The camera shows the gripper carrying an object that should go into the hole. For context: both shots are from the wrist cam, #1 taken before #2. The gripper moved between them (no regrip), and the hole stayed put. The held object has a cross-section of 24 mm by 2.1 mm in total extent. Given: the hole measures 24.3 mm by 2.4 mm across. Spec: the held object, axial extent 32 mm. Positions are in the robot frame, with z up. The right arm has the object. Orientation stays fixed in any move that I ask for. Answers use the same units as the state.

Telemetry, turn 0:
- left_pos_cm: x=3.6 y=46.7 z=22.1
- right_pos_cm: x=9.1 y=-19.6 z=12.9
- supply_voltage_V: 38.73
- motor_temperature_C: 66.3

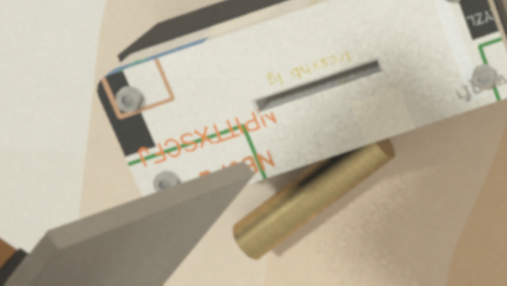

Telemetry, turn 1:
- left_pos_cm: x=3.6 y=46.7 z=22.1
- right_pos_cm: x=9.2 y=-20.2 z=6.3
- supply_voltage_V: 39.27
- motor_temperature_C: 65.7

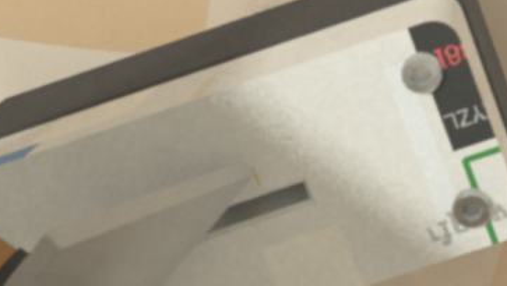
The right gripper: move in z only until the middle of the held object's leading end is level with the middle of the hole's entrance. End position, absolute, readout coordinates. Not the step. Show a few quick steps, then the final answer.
Now at x=9.2 y=-20.2 z=6.3
Move by x=0.0 y=0.0 z=-0.1
x: 9.2 + 0.0 = 9.2
y: -20.2 + 0.0 = -20.2
z: 6.3 - 0.1 = 6.2
Answer: x=9.2 y=-20.2 z=6.2

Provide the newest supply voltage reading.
39.27 V

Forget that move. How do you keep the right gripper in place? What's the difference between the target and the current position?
x=0.0 y=0.0 z=0.0
